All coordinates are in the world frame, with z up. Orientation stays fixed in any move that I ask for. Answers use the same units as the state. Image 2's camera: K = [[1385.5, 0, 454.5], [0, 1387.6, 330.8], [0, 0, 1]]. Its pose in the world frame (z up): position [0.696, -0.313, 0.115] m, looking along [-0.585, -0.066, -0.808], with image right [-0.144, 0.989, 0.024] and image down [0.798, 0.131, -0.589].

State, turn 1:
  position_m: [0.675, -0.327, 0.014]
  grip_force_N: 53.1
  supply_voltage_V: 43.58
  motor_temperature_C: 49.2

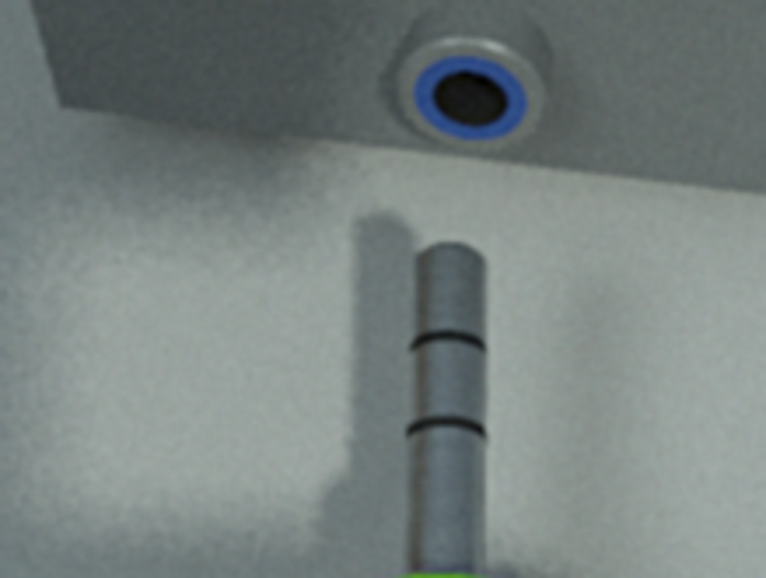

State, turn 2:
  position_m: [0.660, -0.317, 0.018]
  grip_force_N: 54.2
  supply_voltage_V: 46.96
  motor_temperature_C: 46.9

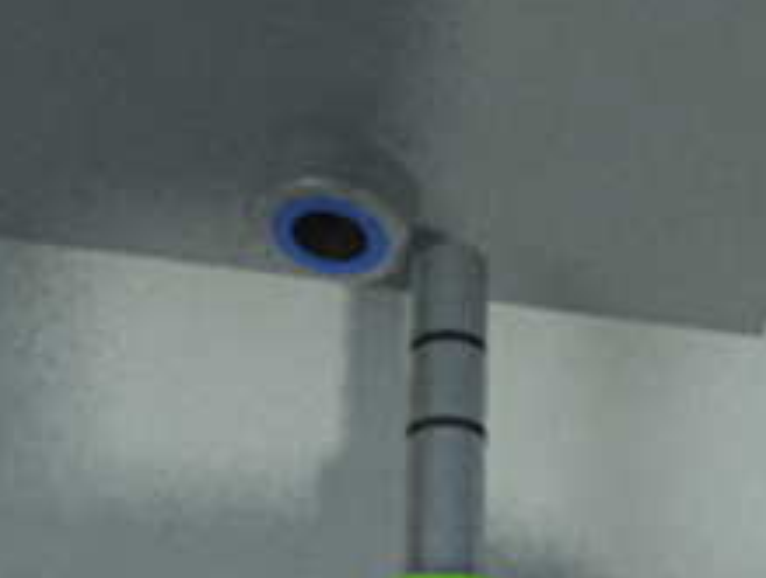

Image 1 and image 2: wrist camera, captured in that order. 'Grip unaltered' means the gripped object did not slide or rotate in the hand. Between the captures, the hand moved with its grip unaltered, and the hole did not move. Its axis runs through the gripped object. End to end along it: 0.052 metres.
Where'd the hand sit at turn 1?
[0.675, -0.327, 0.014]
